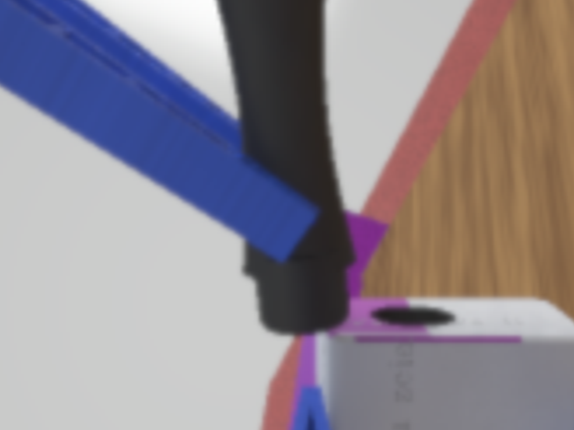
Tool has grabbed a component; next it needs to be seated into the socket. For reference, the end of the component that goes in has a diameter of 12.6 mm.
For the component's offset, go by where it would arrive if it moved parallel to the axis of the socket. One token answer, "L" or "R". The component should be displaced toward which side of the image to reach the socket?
R

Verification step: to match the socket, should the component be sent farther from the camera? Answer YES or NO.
YES

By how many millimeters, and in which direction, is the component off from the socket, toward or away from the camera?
14.8 mm toward the camera

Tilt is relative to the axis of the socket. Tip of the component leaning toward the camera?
No

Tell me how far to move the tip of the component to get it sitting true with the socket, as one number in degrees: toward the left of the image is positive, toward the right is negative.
6.0°

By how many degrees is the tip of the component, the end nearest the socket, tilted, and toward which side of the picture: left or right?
6.0° to the right
